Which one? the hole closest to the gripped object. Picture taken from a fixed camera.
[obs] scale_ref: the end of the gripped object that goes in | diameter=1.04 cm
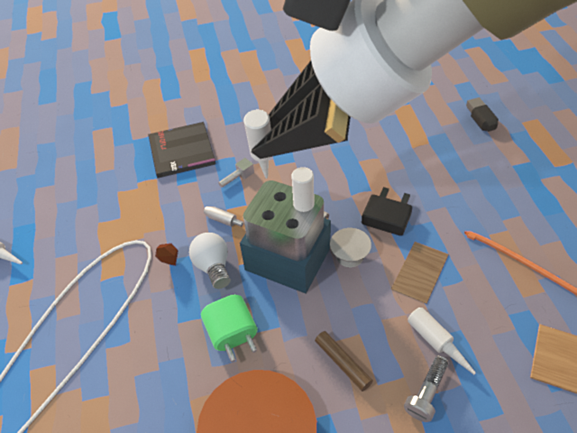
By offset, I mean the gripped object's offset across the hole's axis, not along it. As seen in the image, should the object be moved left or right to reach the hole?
Left
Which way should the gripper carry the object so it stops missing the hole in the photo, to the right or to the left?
It should carry it to the left.
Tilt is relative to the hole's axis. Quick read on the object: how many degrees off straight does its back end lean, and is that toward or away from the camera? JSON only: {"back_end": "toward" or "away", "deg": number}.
{"back_end": "toward", "deg": 6.1}
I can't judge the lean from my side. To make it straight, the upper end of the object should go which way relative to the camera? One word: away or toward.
away
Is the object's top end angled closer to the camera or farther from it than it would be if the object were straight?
It's angled closer to the camera.
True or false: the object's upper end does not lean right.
true
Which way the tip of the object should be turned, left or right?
It should be turned to the left.
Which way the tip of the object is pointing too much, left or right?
It points too much to the right.
